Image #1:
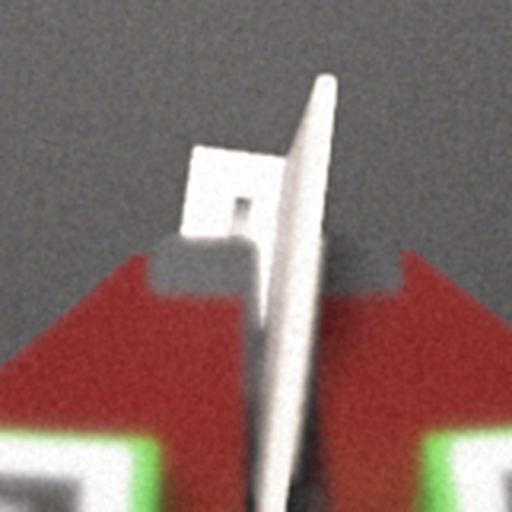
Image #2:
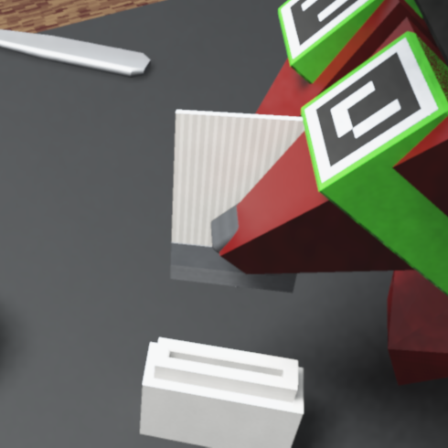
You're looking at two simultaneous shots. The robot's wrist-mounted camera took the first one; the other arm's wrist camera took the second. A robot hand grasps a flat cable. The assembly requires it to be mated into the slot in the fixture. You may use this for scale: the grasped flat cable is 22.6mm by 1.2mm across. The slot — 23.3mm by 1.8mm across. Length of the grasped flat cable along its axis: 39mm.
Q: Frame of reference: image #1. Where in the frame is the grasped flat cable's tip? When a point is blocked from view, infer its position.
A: [271, 310]
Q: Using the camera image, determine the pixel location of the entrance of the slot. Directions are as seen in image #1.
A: [227, 315]
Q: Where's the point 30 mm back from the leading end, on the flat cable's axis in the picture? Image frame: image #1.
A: [290, 311]
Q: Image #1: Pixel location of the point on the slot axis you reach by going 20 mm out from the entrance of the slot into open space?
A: [225, 325]
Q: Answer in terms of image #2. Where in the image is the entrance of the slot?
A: [225, 362]
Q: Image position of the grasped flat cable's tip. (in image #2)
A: [230, 283]
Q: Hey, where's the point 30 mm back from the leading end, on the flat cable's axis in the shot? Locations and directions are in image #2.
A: [245, 160]
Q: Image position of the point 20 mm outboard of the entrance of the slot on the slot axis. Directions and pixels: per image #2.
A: [237, 301]
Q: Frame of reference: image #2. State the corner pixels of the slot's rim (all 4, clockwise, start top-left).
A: [169, 349], [284, 368], [283, 376], [168, 356]
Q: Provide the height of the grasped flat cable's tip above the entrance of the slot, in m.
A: 0.0210 m
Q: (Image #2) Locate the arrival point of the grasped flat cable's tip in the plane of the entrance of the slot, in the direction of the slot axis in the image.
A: [218, 348]
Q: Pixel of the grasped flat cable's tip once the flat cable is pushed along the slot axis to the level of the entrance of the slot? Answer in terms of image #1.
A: [265, 303]
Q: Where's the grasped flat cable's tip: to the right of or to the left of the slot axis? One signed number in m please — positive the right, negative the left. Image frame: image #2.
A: -0.0019
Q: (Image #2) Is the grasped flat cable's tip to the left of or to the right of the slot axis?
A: Left
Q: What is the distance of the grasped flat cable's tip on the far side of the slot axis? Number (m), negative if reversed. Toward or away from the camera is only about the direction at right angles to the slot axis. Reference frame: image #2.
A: +0.0032
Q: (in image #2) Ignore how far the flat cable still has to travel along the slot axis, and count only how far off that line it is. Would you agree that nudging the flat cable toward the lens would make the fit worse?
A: No
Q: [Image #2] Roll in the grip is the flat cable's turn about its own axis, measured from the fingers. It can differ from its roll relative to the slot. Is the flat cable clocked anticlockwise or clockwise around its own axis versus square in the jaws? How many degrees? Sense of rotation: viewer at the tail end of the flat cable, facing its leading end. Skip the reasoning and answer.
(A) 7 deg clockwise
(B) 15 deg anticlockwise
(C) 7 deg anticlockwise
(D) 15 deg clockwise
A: A
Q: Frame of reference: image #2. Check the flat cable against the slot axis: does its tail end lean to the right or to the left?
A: Left
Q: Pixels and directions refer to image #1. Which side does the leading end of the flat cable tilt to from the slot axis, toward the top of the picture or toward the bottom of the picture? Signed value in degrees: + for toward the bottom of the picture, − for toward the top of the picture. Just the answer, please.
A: +2
